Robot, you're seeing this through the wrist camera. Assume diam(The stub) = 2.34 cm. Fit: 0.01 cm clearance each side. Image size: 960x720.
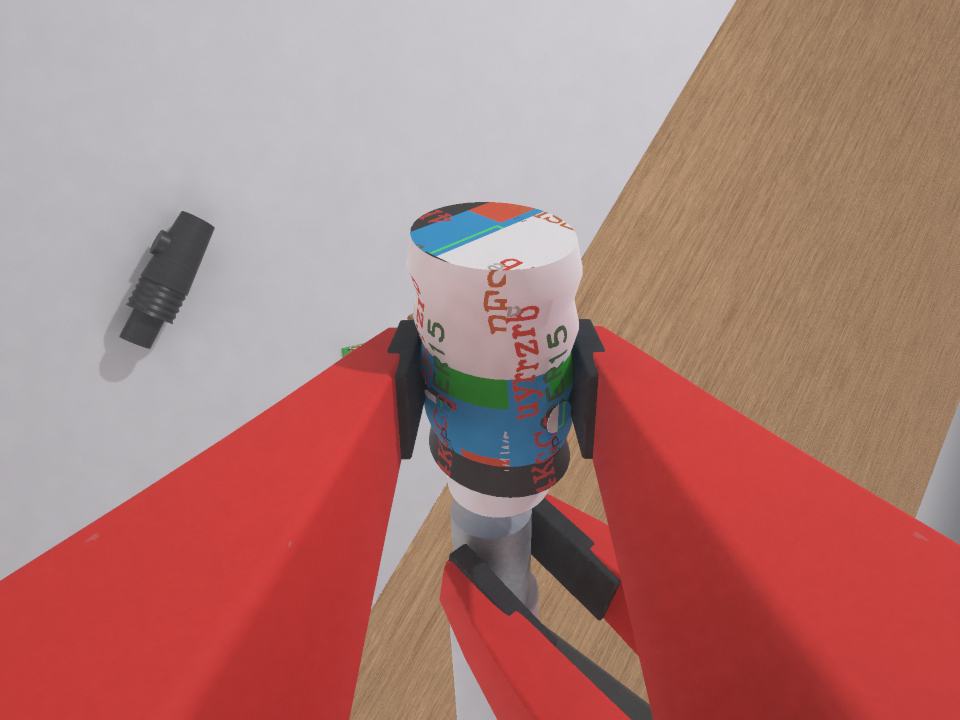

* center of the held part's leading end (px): (499, 477)
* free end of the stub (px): (491, 508)
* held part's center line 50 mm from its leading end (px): (494, 323)
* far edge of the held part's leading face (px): (498, 441)
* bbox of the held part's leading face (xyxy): [447, 441, 550, 518]
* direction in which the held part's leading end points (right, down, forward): [0.04, 0.81, 0.58]
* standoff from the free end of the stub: 12.6 mm
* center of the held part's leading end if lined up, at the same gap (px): (490, 474)
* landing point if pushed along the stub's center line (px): (499, 511)
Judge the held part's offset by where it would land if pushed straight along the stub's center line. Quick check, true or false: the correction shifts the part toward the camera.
False
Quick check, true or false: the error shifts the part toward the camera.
True
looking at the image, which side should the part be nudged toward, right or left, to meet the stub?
left
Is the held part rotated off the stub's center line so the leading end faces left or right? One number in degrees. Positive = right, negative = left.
1
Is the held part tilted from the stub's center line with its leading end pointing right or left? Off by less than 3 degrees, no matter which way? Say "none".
none
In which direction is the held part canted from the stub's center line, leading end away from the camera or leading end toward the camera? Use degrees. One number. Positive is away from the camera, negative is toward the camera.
7
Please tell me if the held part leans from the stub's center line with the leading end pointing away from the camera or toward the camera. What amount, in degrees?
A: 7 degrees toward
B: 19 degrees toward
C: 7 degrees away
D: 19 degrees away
C
